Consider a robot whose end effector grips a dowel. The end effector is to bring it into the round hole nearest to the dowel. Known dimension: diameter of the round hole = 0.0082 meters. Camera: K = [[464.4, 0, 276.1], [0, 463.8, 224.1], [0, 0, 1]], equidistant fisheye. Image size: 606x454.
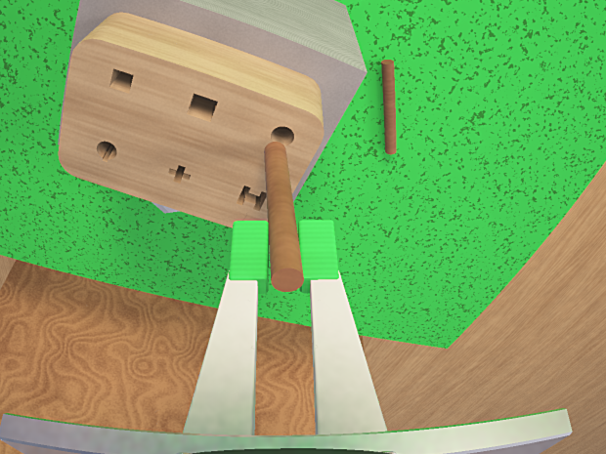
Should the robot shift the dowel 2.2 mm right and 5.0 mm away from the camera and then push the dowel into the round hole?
Not yet. That move goes the wrong way. Tilt the dowel's tail end 5 degrees left and 7 degrees away from the camera, pivoting on its tip. Move the dowel 2.2 mm right and 5.0 mm toward the camera. Then slide it straight in.
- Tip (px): (275, 151)
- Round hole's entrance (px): (282, 136)
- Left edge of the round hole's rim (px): (270, 135)
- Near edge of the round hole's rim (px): (283, 126)
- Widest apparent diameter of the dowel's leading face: 22 px
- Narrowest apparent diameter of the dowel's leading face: 19 px
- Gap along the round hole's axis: 2.2 mm
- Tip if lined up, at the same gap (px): (282, 139)
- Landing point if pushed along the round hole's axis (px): (275, 148)
